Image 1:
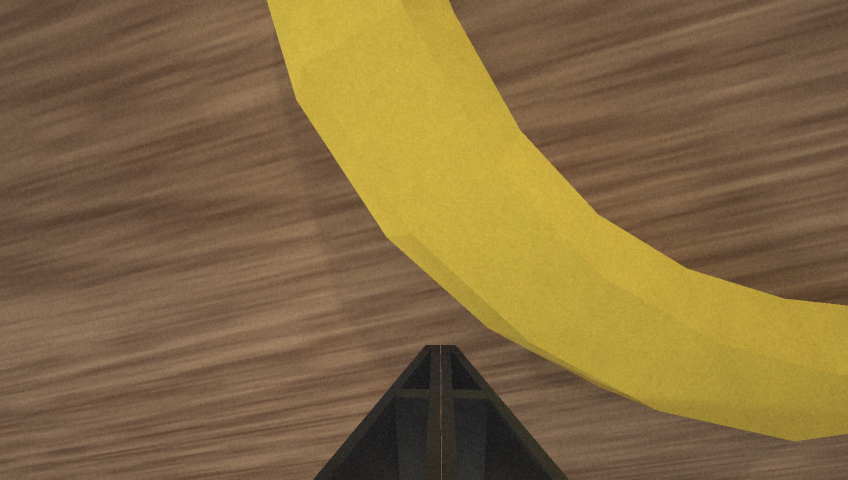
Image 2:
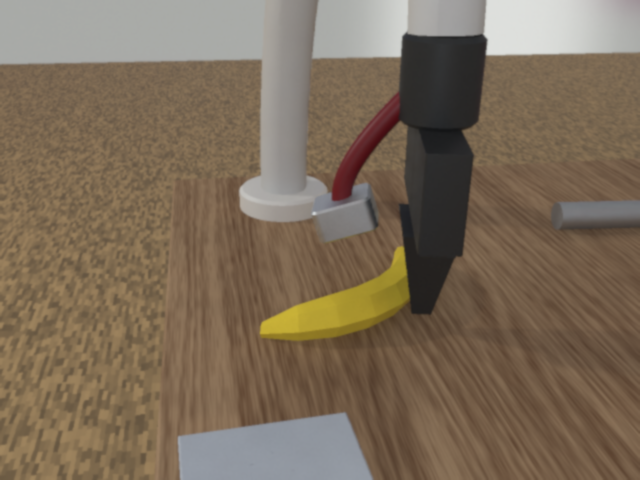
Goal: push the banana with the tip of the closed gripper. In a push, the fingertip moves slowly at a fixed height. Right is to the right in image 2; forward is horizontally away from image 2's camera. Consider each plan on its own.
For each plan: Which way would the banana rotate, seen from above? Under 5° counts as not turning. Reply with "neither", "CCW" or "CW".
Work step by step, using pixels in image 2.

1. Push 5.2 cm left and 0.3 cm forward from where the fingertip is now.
Center of mass: (374, 292)
Path: (420, 312) to (348, 309)
Looking along the push, its line passes 2.6 cm left of the center of mass.
Pushing on the left turns it clockwise.
Answer: CW

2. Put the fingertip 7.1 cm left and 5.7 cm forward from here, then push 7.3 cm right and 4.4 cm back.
Center of mass: (374, 292)
Path: (321, 273) to (420, 302)
Looking along the push, its line passes 0.5 cm left of the center of mass.
Pushing on the left turns it clockwise.
Answer: CW

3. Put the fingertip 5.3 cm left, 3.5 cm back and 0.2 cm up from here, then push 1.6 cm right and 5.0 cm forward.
Center of mass: (374, 292)
Path: (349, 336) to (368, 299)
Looking along the push, its line passes 0.1 cm left of the center of mass.
The fingertip meets that side 45° from head-on, so it slides along it, and the force ends up left of the center of mass.
That turns it clockwise.
Answer: CW

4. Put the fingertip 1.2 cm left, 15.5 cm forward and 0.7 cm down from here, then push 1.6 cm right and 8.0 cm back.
Center of mass: (374, 292)
Path: (384, 232) to (412, 272)
Looking along the push, its line passes 4.4 cm left of the center of mass.
Pushing on the left turns it clockwise.
Answer: CW
